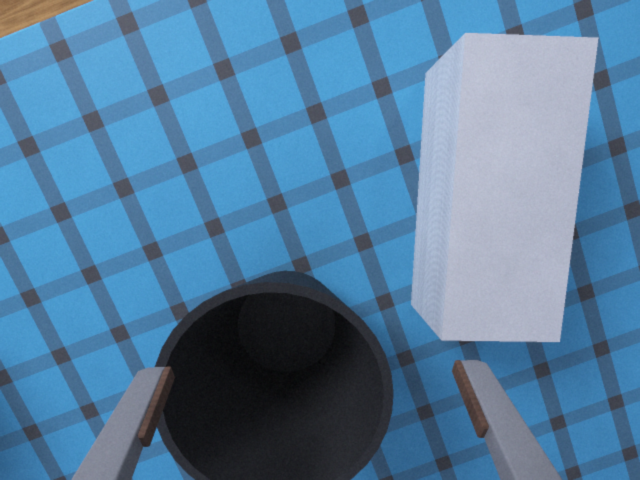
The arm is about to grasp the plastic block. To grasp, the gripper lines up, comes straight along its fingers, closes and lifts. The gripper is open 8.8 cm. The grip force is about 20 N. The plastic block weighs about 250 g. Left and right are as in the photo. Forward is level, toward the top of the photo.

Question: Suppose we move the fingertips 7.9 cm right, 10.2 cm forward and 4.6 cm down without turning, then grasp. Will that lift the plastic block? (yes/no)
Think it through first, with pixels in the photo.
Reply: Open fingertips: (398, 75) and (611, 74)
Their height above the table: 3.4 cm
Way in: clear.
The fingers overlap it by 1.4 cm from their tips.
Width at the pads: 4.9 cm
Once gripped, the pads press on it head-on.
Weight: about 250 g
Center of mass: (487, 196)
The pads can hold that.
Answer: yes

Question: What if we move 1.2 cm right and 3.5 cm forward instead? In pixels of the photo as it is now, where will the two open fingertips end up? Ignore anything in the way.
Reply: (207, 262) and (498, 257)

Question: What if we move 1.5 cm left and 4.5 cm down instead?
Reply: (178, 319) and (378, 315)
